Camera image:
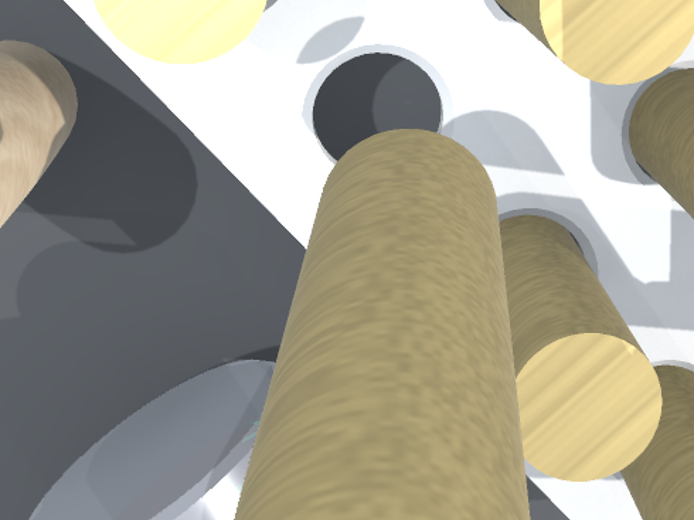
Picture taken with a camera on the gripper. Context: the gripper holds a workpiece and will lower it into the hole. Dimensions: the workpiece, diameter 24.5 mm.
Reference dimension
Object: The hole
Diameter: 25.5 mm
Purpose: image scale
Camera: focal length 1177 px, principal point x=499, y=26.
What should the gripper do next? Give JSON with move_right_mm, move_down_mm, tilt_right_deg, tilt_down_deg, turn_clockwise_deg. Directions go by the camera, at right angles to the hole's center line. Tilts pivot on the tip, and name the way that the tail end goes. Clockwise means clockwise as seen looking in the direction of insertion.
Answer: {"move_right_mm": -1.5, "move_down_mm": 2.2, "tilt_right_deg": 6, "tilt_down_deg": -6, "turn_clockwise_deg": 0}

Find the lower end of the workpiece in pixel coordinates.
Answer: x=408, y=212

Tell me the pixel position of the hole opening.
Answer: x=378, y=119

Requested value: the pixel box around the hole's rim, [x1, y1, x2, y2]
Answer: [312, 54, 444, 182]

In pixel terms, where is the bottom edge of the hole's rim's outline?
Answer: x=379, y=183

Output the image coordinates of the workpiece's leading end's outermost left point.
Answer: x=319, y=213

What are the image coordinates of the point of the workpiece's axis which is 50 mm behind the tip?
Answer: x=392, y=419

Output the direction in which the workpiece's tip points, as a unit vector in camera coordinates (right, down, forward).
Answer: [-0.04, -0.25, 0.97]

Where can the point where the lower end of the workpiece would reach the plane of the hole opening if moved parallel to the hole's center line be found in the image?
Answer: x=386, y=107
